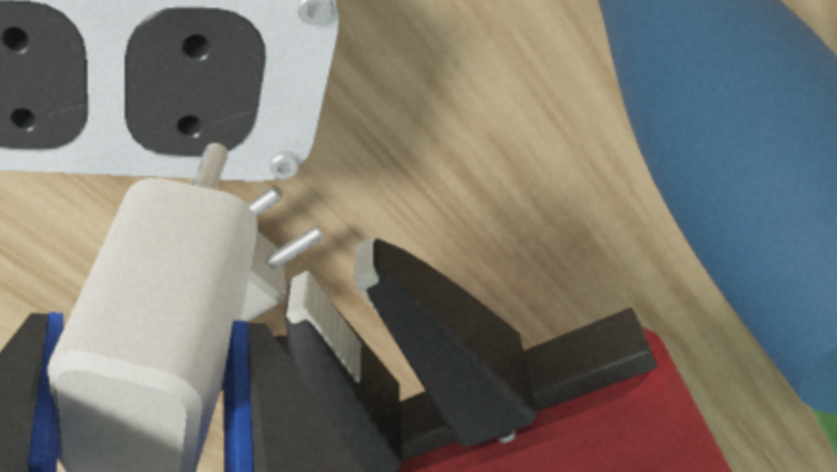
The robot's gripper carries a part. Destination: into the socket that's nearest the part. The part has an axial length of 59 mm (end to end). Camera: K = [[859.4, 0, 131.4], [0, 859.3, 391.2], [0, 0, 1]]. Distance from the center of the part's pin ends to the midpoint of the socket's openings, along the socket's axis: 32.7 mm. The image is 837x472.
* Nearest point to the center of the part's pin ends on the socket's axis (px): [192, 190]

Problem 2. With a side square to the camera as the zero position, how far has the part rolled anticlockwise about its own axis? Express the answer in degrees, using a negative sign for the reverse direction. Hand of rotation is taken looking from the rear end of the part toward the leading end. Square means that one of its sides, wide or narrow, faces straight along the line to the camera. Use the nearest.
10.5
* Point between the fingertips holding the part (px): [146, 347]
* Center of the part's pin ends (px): [212, 192]
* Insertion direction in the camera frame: [0.05, -0.80, 0.60]
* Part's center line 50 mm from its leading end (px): [137, 397]
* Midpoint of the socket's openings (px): [192, 88]
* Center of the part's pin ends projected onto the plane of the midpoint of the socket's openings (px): [211, 90]

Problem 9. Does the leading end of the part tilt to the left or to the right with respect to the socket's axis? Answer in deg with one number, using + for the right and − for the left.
14.2
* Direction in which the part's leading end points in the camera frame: [0.29, -0.77, 0.57]
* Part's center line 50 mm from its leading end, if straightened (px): [215, 406]
